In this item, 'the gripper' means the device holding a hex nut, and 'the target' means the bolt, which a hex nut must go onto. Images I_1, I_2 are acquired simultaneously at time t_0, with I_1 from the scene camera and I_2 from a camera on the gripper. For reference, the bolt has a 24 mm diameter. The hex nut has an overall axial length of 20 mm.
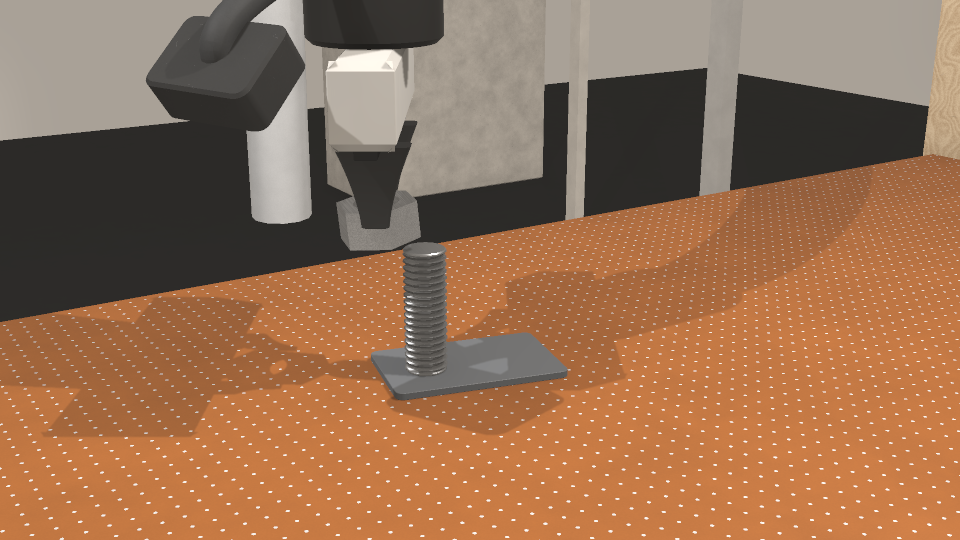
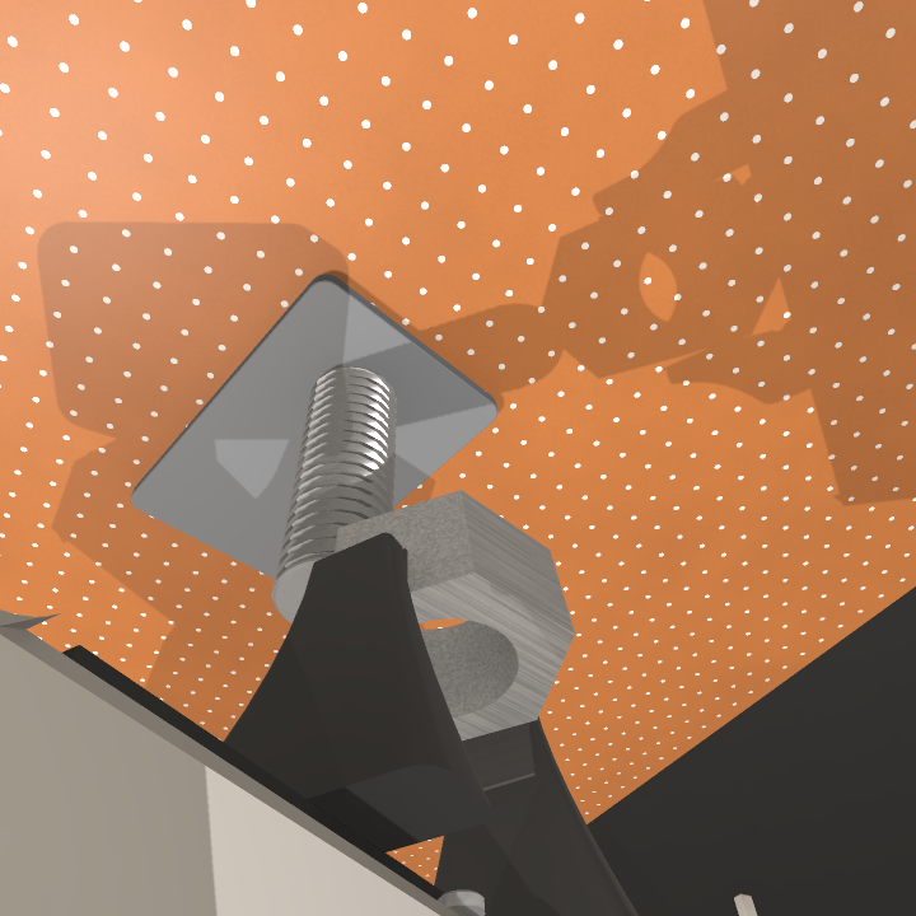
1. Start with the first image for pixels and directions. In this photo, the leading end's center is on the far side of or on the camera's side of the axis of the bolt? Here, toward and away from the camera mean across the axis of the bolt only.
far side
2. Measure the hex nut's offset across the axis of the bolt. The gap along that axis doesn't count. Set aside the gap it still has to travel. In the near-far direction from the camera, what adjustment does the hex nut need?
Move it nearer the camera.
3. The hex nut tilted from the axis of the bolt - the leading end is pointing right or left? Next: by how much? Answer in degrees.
right, 5 degrees
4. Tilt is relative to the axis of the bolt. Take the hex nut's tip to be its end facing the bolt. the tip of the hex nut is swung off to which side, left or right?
right
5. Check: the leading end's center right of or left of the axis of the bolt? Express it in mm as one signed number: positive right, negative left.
-23.2
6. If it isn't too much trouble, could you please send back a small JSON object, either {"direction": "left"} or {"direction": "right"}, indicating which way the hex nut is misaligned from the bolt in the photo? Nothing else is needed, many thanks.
{"direction": "left"}
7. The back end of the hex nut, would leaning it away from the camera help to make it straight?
Yes
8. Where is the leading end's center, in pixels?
(380, 238)
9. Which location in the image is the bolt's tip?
(424, 248)
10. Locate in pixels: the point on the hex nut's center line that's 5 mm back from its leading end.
(379, 229)
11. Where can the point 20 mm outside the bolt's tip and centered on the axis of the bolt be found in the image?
(423, 211)
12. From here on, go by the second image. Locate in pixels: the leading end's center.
(434, 583)
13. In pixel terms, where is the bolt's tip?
(331, 601)
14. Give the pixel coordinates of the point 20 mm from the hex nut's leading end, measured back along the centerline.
(443, 669)
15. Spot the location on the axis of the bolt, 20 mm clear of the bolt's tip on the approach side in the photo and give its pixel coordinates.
(321, 689)
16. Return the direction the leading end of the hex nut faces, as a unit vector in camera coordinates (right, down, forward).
[-0.10, -0.57, 0.82]
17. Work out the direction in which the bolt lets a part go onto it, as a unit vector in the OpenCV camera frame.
[-0.04, -0.63, 0.77]
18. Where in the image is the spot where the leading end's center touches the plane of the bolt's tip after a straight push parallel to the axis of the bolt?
(434, 561)
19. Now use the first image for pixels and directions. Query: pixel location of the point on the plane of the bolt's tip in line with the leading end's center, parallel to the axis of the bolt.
(381, 247)
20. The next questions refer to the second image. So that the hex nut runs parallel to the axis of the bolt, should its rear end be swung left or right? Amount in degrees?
left, 3 degrees
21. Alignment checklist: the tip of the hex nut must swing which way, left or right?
right
